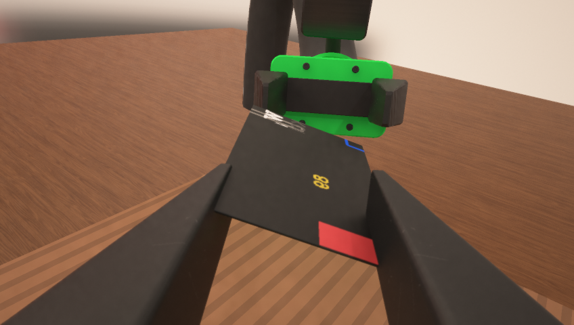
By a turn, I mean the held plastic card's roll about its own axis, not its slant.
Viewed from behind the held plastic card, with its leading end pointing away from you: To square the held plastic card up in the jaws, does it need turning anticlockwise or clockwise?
anticlockwise

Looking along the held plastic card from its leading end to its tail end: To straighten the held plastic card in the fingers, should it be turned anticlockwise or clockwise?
clockwise

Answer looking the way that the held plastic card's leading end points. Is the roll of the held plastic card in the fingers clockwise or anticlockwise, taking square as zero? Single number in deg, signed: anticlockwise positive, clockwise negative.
-19.4

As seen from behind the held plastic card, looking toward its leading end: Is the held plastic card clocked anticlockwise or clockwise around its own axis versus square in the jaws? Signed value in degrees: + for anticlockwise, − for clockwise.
-19.4
